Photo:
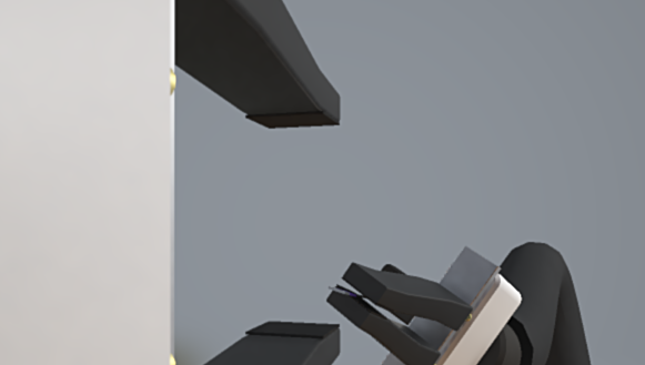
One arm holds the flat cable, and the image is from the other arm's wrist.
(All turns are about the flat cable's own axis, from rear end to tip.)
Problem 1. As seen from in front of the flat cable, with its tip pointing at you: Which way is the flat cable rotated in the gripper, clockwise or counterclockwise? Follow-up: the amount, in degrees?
18° counterclockwise
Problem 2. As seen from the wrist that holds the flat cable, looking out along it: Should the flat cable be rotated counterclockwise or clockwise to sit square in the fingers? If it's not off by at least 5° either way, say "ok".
Counterclockwise
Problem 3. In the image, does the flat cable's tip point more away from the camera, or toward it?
Toward
